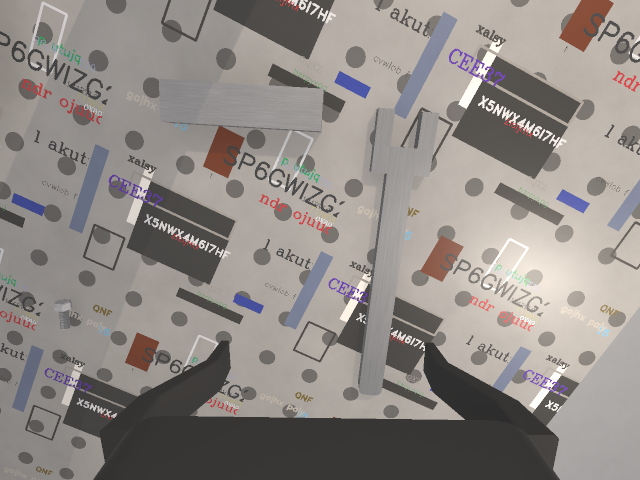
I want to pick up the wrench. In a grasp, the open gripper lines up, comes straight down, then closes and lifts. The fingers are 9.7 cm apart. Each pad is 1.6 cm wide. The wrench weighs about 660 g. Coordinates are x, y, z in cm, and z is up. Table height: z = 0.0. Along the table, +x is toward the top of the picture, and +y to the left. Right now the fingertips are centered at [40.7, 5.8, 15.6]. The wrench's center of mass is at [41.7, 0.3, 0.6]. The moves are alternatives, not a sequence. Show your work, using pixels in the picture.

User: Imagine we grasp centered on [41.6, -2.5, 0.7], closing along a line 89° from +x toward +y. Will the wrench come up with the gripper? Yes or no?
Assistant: Open fingertips: [365, 251] and [474, 253]
Their height above the table: 0.7 cm
Way in: clear.
The fingers overlap it by 0.6 cm from their tips.
Width at the pads: 2.1 cm
Once gripped, the pads press on it head-on.
Weight: about 660 g
Center of mass: [387, 252], 0.1 cm horizontally from the middle of where it's gripped
The pads can hold that.
Answer: Yes

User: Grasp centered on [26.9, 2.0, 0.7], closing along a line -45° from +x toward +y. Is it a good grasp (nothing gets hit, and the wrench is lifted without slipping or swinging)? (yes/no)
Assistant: Open fingertips: [328, 423] and [400, 365]
Their height above the table: 0.7 cm
Way in: clear.
The fingers overlap it by 0.6 cm from their tips.
They only catch its edge, so the first finger pushes it aside.
Answer: no

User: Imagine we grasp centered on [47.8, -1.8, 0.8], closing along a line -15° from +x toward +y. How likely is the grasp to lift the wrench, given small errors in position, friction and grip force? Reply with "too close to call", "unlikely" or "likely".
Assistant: Open fingertips: [398, 236] and [436, 124]
Their height above the table: 0.8 cm
Way in: a finger hits the wrench at [391, 235].
Answer: unlikely

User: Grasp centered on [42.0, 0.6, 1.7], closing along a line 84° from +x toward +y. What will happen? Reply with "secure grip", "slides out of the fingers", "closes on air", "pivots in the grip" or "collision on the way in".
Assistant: Open fingertips: [331, 246] and [443, 258]
Their height above the table: 1.7 cm
Way in: clear.
Between the pads: nothing. They close 0.4 cm short of it.
Answer: closes on air

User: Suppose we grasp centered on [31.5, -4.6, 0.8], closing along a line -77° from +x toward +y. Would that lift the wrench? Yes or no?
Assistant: Open fingertips: [385, 365] and [486, 345]
Their height above the table: 0.8 cm
Way in: a finger hits the wrench at [384, 361].
Answer: No

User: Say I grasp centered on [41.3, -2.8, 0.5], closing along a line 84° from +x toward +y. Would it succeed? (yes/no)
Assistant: Open fingertips: [368, 250] and [476, 261]
Their height above the table: 0.5 cm
Way in: clear.
The fingers overlap it by 0.8 cm from their tips.
Width at the pads: 2.1 cm
Once gripped, the pads press on it head-on.
Weight: about 660 g
Center of mass: [387, 252], 0.1 cm horizontally from the middle of where it's gripped
The pads can hold that.
Answer: yes

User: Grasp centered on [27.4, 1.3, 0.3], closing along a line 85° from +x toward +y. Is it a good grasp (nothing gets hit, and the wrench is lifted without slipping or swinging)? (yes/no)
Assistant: Open fingertips: [323, 383] and [419, 391]
Their height above the table: 0.3 cm
Way in: clear.
The fingers overlap it by 1.0 cm from their tips.
Width at the pads: 2.1 cm
Once gripped, the pads press on it head-on.
Weight: about 660 g
Center of mass: [387, 252], 14.1 cm horizontally from the middle of where it's gripped
That's more twist than the pads can resist.
Answer: no

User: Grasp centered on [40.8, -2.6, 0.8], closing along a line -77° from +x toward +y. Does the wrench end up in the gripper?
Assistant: Open fingertips: [367, 274] and [475, 250]
Their height above the table: 0.8 cm
Way in: clear.
The fingers overlap it by 0.5 cm from their tips.
Width at the pads: 2.3 cm
Once gripped, the pads press on it about 5° from head-on.
Weight: about 660 g
Center of mass: [387, 252], 1.7 cm horizontally from the middle of where it's gripped
The pads can hold that.
Answer: Yes
